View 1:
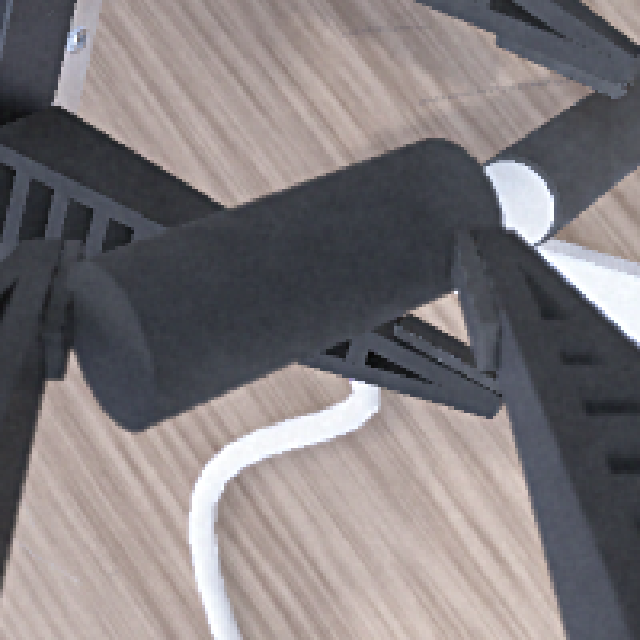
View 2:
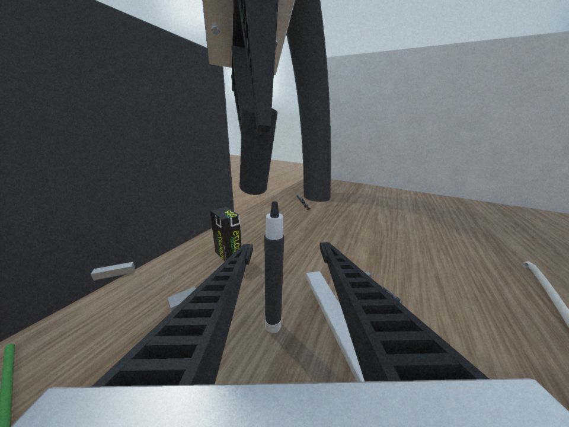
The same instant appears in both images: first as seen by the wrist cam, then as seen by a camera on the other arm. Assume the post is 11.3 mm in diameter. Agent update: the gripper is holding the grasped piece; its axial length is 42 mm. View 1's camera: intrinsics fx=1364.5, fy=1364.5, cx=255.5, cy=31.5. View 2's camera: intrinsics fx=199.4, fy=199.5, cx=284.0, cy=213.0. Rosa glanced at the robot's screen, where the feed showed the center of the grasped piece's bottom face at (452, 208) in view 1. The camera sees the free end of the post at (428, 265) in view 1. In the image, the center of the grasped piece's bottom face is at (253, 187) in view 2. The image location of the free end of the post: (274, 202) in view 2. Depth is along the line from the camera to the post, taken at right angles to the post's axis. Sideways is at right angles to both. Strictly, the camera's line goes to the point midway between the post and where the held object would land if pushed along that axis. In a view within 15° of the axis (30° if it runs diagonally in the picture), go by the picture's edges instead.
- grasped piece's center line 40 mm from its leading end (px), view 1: (130, 337)
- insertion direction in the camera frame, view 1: [0.59, -0.22, 0.78]
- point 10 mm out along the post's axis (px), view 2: (275, 185)
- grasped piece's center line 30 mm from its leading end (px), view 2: (257, 136)
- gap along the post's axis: 0.0078 m
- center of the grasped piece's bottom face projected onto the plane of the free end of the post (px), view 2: (253, 199)
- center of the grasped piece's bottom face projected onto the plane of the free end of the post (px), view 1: (485, 186)
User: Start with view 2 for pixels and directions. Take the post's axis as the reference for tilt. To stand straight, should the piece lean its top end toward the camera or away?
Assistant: away
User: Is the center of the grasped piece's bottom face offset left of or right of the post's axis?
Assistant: left
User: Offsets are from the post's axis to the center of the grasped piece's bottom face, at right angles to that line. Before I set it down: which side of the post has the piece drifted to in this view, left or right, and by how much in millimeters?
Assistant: Left, 12.5 millimeters
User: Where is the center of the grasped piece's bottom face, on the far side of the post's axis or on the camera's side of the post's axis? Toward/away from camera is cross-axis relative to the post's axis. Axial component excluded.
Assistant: far side
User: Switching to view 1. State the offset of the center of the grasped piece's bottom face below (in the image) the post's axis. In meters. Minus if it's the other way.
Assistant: -0.0035
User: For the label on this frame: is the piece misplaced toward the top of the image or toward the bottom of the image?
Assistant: Top
